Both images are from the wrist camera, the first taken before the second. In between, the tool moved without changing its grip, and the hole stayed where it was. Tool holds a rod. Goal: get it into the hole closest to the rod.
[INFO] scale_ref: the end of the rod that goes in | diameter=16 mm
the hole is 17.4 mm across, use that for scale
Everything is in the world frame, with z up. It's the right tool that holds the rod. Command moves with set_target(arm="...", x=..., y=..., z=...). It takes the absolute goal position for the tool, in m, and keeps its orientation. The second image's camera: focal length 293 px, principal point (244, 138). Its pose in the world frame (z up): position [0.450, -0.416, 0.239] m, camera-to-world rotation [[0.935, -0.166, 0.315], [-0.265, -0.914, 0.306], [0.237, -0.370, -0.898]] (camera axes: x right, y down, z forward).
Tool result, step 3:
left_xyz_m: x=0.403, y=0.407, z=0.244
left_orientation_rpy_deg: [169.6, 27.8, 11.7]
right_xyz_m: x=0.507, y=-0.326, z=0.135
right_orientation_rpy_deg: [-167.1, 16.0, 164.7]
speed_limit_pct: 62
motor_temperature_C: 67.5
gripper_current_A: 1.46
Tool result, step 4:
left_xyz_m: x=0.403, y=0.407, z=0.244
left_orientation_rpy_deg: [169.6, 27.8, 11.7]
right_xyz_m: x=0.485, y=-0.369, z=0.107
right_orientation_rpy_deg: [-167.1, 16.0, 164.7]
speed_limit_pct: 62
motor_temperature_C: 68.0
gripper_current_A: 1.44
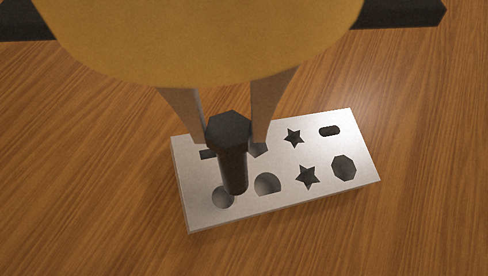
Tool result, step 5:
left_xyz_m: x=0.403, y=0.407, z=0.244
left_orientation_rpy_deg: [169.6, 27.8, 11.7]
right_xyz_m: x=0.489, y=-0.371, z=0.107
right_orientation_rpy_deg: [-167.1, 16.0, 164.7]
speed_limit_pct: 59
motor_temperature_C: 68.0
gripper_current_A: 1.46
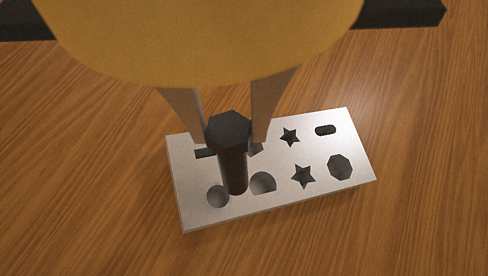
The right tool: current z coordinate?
0.107 m
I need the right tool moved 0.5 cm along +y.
set_target(arm="right", x=0.489, y=-0.366, z=0.107)
